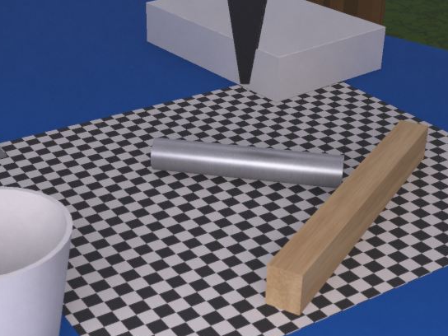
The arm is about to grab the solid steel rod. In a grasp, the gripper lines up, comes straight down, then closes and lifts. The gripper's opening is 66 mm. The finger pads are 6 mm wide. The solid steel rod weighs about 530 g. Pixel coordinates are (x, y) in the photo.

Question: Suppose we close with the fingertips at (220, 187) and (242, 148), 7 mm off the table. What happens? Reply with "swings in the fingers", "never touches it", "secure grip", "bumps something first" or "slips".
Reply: secure grip
